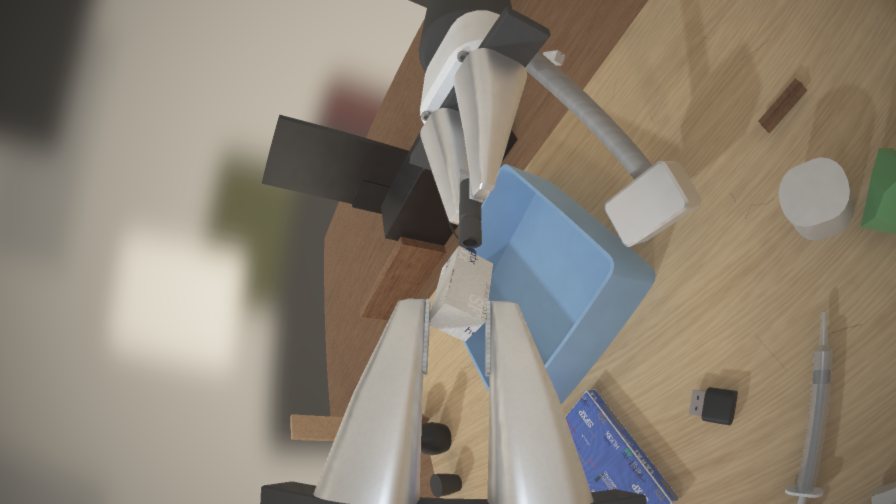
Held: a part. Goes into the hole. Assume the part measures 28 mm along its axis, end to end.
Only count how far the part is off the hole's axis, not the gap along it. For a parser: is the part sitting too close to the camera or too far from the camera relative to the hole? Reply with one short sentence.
It is too far from the camera.

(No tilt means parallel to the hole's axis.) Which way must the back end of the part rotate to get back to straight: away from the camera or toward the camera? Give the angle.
Away from the camera, 20°

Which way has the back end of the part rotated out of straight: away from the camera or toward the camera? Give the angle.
Toward the camera, 20°

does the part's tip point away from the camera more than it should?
yes

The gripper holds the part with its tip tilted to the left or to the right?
The tip is tilted to the right.
